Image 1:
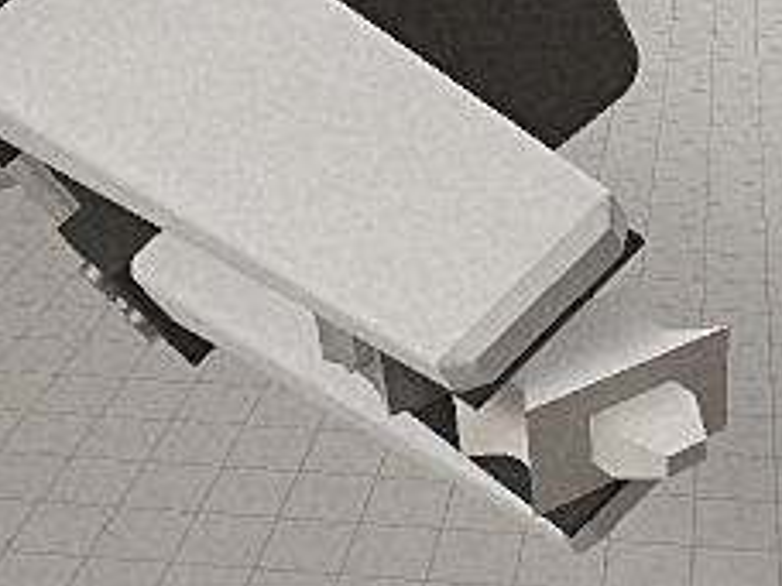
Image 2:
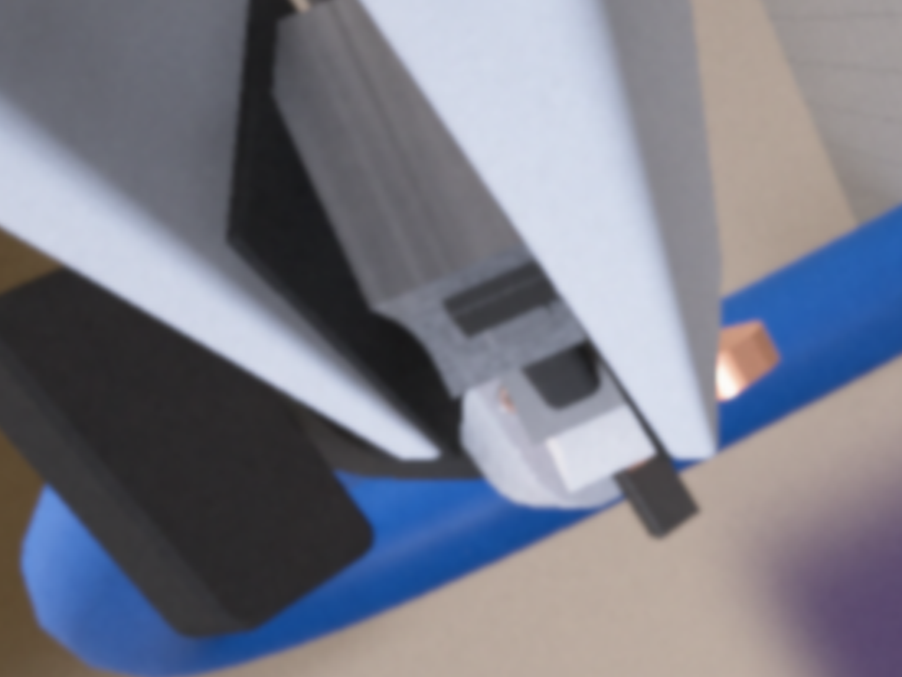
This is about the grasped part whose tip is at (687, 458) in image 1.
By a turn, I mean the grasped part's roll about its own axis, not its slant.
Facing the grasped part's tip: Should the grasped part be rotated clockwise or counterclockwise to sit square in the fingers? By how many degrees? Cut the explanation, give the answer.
26° counterclockwise
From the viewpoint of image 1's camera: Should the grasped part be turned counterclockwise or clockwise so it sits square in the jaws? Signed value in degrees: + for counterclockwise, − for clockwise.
+26
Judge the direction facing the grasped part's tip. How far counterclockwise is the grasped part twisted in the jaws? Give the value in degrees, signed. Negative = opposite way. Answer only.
-26
